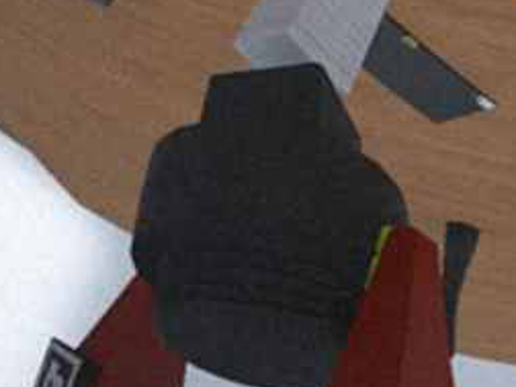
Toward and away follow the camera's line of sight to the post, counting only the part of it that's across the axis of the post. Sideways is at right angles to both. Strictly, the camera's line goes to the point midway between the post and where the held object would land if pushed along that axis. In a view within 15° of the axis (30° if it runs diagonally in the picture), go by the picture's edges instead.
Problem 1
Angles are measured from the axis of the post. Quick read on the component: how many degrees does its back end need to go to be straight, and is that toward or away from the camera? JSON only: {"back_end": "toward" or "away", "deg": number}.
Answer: {"back_end": "away", "deg": 16.7}
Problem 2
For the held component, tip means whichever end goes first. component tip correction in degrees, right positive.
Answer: 13.0
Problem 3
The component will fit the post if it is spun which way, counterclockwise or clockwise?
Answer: counterclockwise
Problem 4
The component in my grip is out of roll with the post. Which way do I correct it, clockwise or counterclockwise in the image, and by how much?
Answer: Counterclockwise, by 21.0°.
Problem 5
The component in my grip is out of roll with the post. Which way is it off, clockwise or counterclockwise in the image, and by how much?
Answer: Clockwise, by 21.0°.
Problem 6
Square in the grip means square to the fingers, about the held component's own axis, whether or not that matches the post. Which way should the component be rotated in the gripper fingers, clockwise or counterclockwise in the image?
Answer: Counterclockwise
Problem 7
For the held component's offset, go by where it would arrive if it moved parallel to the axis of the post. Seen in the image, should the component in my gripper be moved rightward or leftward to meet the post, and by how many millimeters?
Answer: Leftward, 3.3 mm
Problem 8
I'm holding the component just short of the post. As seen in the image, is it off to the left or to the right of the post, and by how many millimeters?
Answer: To the right, 3.3 mm
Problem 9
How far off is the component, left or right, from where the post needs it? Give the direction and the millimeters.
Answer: 3.3 mm right
